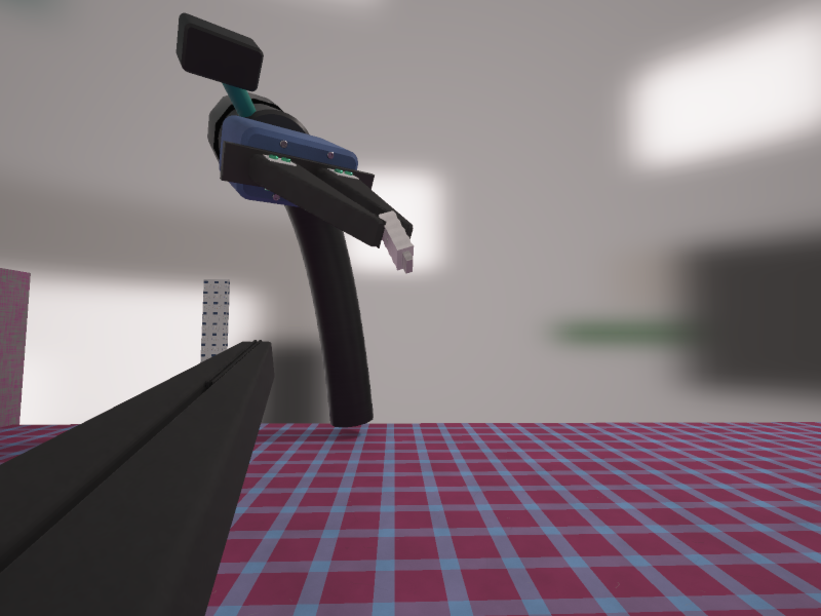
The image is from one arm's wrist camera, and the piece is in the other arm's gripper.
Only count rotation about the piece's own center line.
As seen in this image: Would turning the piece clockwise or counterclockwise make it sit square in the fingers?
Clockwise
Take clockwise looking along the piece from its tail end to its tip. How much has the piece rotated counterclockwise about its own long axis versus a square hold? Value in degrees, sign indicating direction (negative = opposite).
-28.4
